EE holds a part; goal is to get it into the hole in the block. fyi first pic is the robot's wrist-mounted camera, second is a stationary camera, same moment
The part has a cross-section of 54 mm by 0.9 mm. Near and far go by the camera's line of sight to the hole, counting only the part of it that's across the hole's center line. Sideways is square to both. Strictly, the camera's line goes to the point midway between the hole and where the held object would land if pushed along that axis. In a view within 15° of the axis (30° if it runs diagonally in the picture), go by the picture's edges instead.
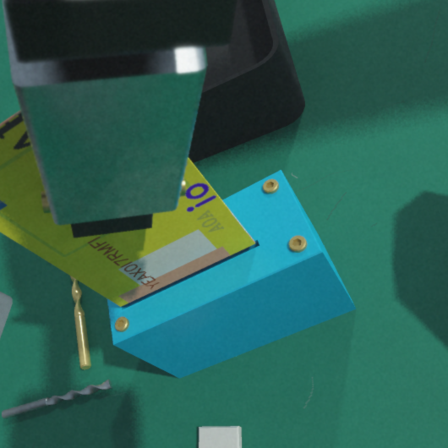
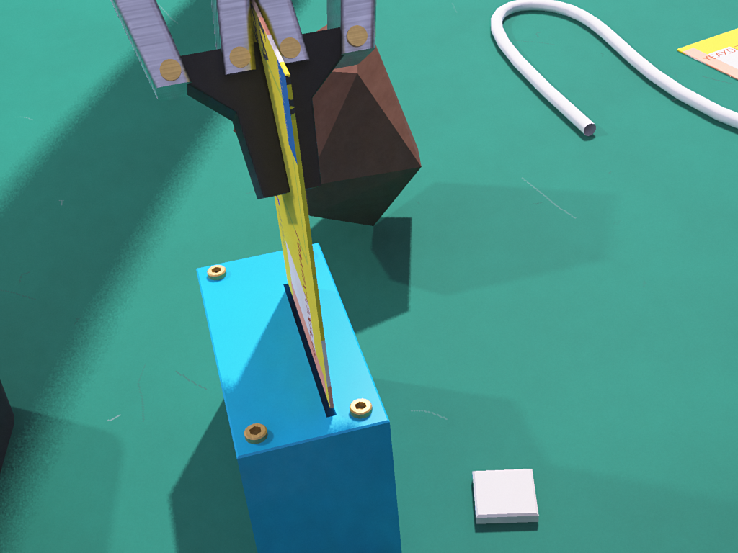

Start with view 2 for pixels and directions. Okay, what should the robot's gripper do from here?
It's lined up and straight, so slide it straight in.
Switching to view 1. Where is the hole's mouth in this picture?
[186, 276]
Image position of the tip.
[184, 276]
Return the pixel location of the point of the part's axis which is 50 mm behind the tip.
[100, 204]
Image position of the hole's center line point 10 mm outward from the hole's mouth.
[172, 265]
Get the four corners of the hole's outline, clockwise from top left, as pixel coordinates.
[120, 304], [257, 239], [259, 245], [121, 310]
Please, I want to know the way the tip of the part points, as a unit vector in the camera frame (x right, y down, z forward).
[0.52, 0.48, 0.71]
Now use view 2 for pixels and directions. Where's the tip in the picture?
[308, 339]
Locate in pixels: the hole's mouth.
[307, 344]
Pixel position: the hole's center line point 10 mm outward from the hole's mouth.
[303, 314]
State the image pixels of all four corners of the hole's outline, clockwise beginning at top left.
[283, 284], [291, 282], [336, 415], [326, 417]
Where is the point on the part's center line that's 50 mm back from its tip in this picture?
[284, 171]
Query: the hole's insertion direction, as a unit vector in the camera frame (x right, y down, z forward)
[0.08, 0.80, 0.59]
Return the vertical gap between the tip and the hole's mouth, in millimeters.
1.6 mm
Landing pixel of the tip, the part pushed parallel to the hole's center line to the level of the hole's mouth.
[309, 344]
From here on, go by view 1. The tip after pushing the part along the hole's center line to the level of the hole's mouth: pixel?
[186, 277]
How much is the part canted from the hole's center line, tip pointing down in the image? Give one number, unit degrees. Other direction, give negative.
0
